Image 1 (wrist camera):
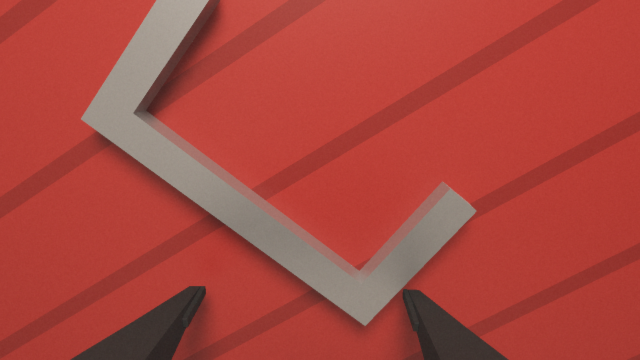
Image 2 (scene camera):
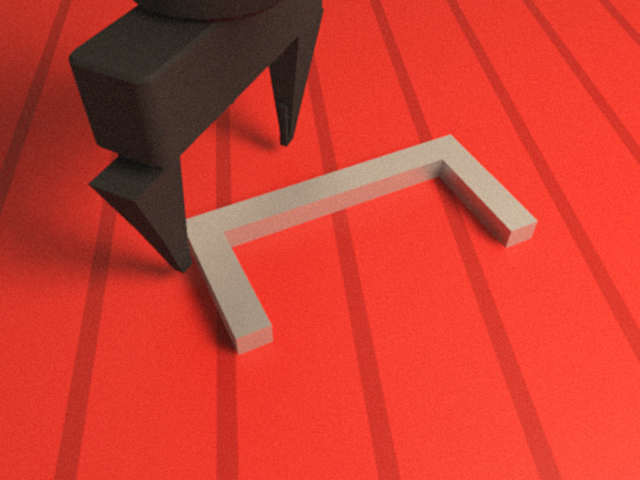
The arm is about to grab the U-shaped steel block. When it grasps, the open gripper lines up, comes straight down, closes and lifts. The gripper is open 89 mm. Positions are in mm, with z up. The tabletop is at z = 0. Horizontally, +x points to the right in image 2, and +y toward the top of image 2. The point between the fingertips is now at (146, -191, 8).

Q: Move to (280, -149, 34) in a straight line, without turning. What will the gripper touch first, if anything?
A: The U-shaped steel block
